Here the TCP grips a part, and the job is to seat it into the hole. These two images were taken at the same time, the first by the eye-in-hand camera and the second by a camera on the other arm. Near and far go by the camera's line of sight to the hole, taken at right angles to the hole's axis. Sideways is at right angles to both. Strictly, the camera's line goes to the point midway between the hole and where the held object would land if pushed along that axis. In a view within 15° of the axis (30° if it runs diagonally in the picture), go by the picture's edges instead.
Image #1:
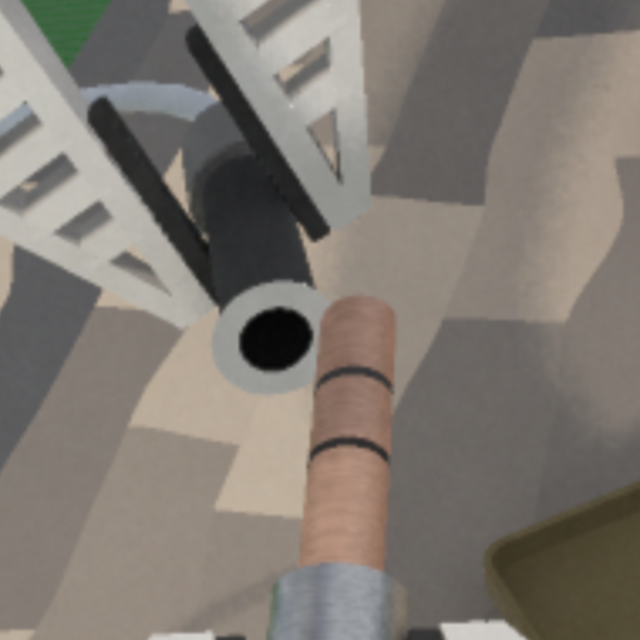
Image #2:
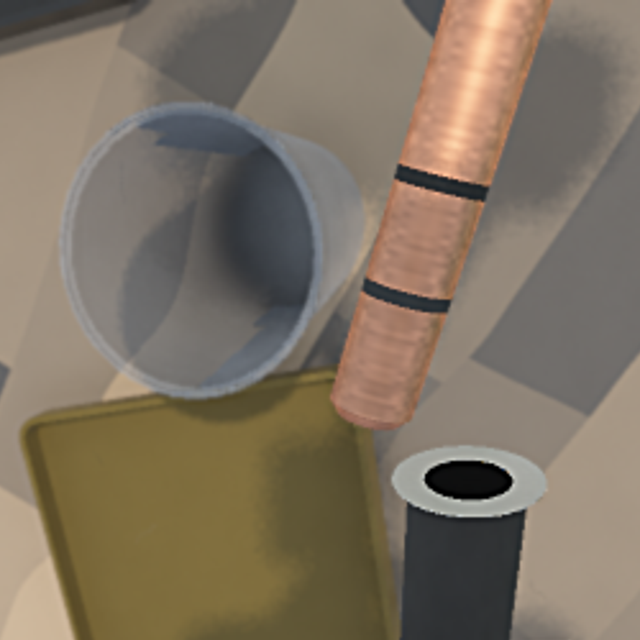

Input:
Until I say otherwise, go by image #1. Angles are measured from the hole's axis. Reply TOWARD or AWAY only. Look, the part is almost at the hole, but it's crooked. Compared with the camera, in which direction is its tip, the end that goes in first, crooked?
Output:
TOWARD
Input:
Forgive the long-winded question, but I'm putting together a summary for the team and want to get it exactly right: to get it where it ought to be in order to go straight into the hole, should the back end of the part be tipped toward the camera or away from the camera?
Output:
Toward
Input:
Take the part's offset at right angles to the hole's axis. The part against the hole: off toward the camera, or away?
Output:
toward the camera
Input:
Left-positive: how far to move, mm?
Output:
7.5 mm
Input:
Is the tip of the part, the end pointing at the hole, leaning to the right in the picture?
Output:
Yes
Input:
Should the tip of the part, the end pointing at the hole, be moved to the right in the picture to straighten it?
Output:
No
